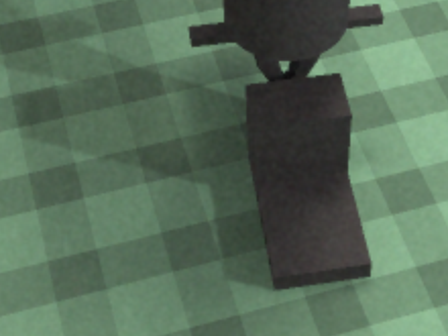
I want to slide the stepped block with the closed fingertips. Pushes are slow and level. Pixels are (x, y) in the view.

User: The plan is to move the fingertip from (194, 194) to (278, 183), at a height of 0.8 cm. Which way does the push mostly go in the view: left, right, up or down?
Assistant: right

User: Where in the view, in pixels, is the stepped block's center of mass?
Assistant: (301, 163)

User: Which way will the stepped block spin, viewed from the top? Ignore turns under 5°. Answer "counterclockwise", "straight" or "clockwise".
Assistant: straight
